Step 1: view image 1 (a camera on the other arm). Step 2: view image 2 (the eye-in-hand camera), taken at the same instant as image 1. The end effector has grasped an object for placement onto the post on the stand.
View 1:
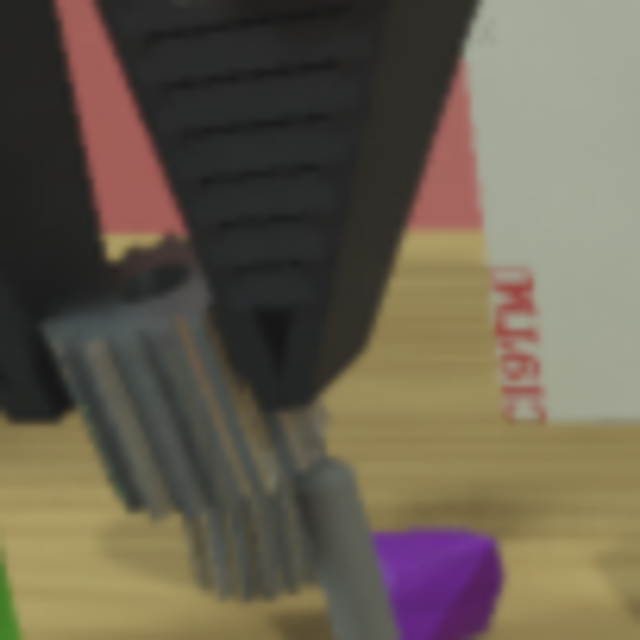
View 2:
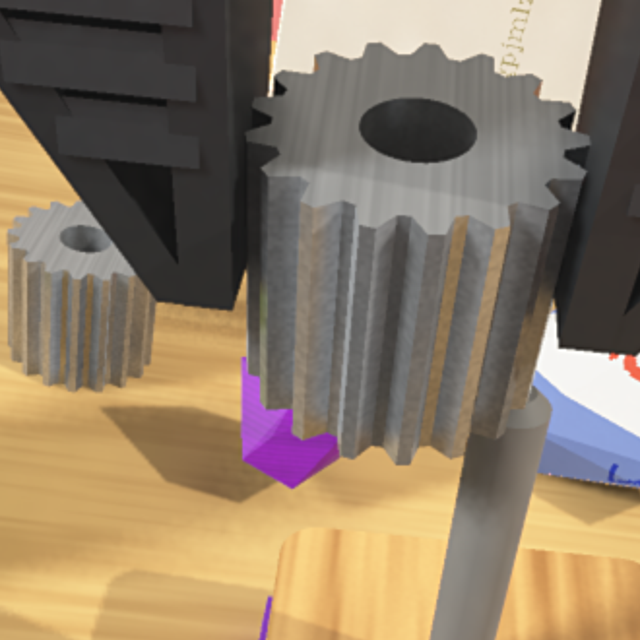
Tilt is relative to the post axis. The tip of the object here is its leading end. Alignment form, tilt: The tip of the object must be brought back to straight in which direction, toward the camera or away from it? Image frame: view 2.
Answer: The tip must be brought back 8° toward the camera.
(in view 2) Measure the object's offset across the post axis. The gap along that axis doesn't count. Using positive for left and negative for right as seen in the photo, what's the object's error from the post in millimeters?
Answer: +9.5 mm
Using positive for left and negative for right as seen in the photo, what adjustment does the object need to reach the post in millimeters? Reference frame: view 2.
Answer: -9.5 mm
